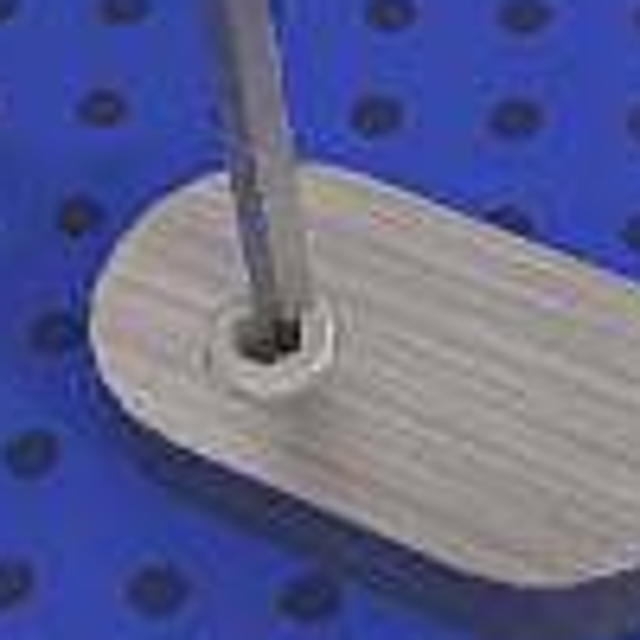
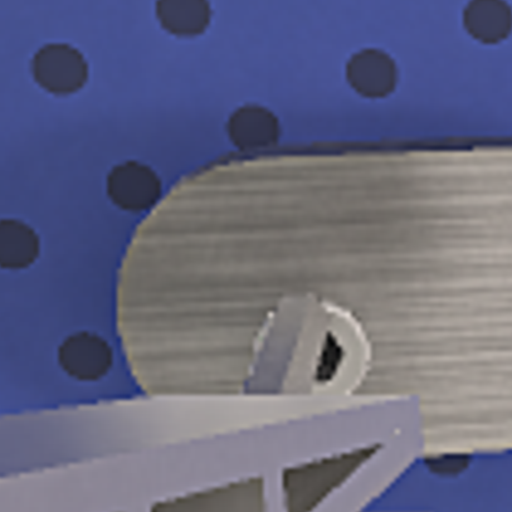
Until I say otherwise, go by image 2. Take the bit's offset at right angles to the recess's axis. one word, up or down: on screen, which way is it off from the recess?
up
